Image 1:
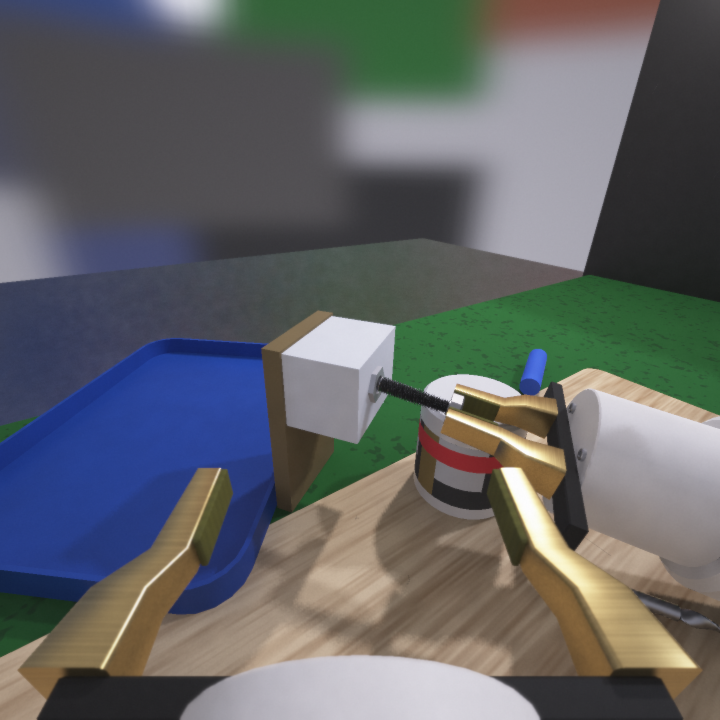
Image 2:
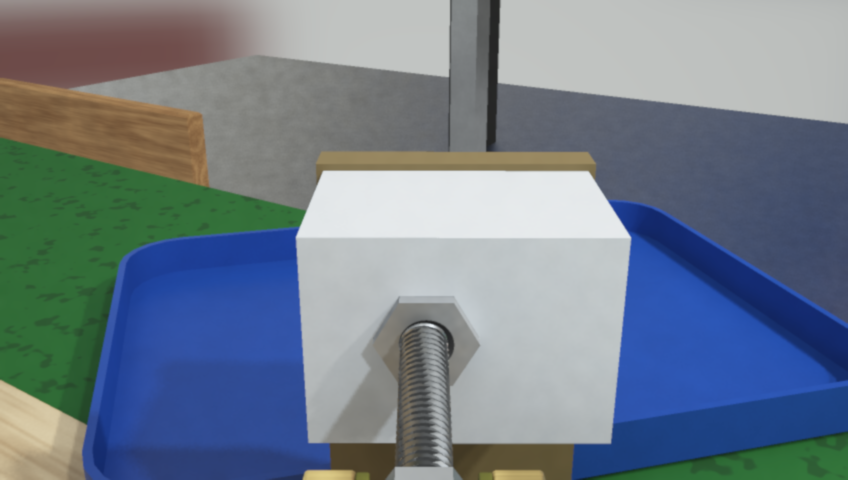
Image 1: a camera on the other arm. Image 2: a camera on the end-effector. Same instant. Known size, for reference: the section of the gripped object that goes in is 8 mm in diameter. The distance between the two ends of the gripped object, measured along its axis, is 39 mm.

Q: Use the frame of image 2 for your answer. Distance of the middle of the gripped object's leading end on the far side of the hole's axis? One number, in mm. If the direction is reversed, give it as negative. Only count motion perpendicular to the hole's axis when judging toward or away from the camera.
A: -1
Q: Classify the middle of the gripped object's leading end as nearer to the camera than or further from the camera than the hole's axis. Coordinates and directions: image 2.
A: Nearer
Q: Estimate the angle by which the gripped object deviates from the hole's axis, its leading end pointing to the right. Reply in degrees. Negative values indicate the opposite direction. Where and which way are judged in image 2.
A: 0
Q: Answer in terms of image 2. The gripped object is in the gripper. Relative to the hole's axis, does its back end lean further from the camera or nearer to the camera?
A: Further
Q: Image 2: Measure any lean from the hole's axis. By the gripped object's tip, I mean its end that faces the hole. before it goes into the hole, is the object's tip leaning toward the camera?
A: yes
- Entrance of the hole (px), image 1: (378, 384)
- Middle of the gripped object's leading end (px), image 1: (380, 383)
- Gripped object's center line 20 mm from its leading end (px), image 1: (420, 397)
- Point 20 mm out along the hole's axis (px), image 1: (419, 393)
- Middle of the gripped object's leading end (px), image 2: (424, 341)
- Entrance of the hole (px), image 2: (426, 345)
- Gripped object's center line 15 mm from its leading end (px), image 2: (424, 403)
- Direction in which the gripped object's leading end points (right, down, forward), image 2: [0.00, -0.51, 0.86]
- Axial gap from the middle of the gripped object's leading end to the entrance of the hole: 1 mm
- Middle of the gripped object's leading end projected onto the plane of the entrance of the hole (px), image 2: (424, 339)
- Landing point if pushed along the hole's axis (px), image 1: (378, 383)
